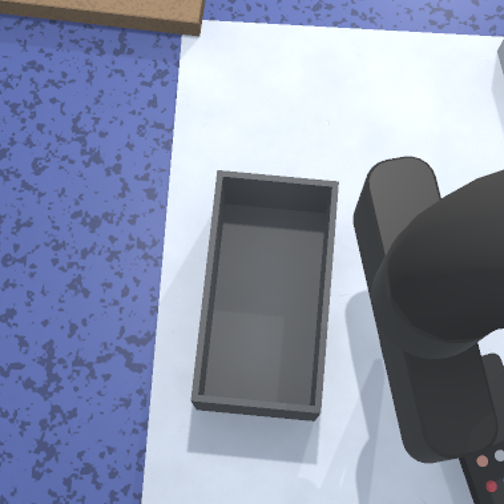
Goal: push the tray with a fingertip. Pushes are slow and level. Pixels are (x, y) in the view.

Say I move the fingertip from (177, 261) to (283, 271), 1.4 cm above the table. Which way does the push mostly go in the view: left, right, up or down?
right

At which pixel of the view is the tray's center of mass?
(266, 299)

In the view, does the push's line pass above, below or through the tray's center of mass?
Above it

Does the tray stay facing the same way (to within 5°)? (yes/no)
no
